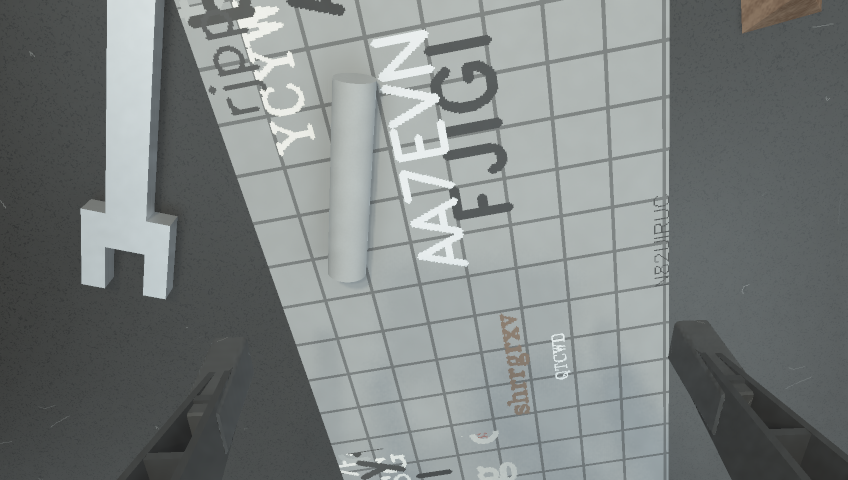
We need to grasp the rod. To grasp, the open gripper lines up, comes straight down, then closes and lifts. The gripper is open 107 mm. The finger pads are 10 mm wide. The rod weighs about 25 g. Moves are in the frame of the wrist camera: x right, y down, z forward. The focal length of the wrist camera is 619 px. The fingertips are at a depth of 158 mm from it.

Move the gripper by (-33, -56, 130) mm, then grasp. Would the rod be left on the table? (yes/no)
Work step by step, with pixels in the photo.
Open fingertips: (259, 183) and (489, 175)
Their height above the table: 8 mm
Way in: clear.
The fingers overlap it by 11 mm from their tips.
Width at the pads: 19 mm
Once gripped, the pads press on it head-on.
Weight: about 25 g
Center of mass: (350, 182), 1 mm horizontally from the middle of where it's gripped
The pads can hold that.
Answer: no

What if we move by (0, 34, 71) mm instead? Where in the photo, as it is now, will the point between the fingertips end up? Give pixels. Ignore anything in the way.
(449, 405)

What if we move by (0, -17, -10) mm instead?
(464, 284)

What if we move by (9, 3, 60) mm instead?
(477, 326)

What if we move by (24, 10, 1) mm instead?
(555, 388)

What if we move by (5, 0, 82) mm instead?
(460, 310)

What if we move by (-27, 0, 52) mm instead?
(373, 321)

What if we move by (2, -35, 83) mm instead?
(454, 221)
